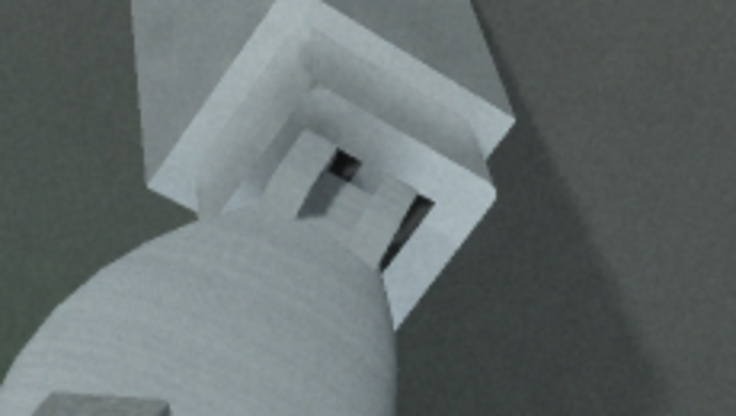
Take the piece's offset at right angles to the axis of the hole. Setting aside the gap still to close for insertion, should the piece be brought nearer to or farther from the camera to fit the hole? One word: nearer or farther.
farther
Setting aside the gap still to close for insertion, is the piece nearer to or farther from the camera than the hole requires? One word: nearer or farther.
nearer
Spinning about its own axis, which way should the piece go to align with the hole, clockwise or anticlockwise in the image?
It should go clockwise.
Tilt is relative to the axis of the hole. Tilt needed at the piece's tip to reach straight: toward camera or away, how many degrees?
Toward, 3.3°
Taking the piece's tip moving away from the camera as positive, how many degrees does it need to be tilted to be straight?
-3.3°
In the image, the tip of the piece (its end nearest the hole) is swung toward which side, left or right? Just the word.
right
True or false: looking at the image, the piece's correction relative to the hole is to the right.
True
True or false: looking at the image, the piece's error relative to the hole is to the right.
False
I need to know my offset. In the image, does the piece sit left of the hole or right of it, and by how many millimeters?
Left of it, 1 mm
